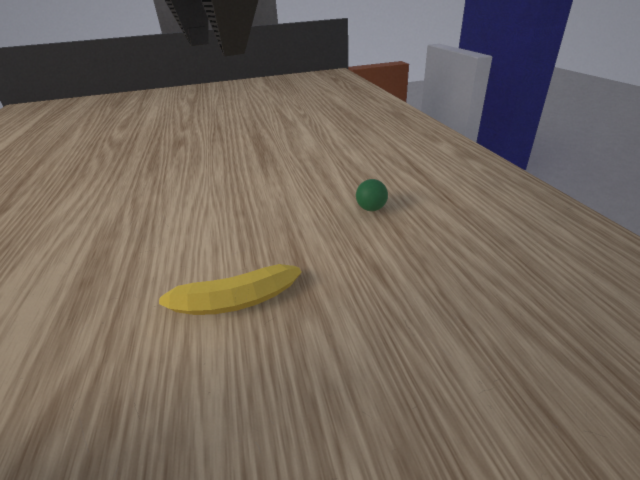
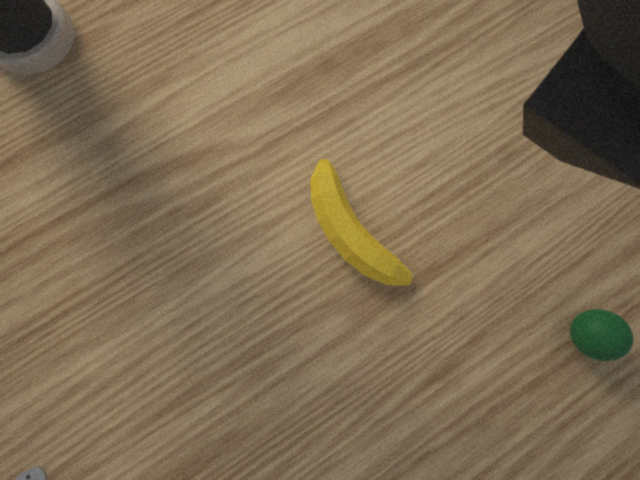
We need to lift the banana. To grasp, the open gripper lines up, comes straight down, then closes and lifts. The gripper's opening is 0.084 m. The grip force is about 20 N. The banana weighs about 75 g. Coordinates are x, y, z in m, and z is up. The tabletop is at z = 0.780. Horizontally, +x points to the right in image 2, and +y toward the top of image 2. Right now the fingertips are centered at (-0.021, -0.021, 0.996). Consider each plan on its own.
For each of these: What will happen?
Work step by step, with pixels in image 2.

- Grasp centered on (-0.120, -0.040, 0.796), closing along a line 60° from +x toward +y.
Open fingertips: (311, 263) and (356, 185)
Their height above the table: 0.016 m
Way in: clear.
The fingers overlap it by 0.013 m from their tips.
They meet a corner or a slope.
That's too steep for friction to hold.
Answer: It slips out of the fingers as they lift.

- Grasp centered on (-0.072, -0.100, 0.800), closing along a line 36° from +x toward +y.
Open fingertips: (351, 318) and (428, 262)
Their height above the table: 0.020 m
Way in: clear.
The fingers overlap it by 0.002 m from their tips.
They meet a corner or a slope.
That's too steep for friction to hold.
Answer: It slips out as the fingers close.
